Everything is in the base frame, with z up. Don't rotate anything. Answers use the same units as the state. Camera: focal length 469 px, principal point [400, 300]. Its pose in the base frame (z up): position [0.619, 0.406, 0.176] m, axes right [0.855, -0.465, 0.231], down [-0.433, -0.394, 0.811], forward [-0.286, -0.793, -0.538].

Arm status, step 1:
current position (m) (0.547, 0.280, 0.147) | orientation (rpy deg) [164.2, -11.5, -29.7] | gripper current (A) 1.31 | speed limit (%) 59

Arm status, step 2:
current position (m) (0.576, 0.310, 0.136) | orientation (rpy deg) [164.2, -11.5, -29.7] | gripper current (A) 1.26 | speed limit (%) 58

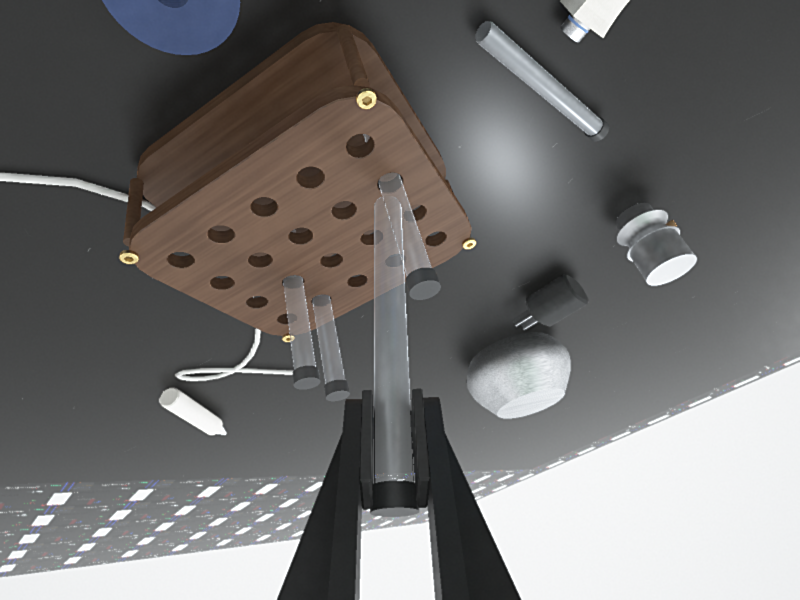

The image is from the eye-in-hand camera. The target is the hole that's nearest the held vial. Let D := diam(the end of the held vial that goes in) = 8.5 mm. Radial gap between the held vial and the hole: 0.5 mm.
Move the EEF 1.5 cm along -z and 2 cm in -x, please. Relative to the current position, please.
(-0.020, 0.000, -0.015)
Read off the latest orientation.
[164.2, -11.5, -29.7]
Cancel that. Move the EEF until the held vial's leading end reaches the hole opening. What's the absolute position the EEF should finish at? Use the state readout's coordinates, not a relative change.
(0.574, 0.315, 0.111)
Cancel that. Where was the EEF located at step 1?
(0.547, 0.280, 0.147)
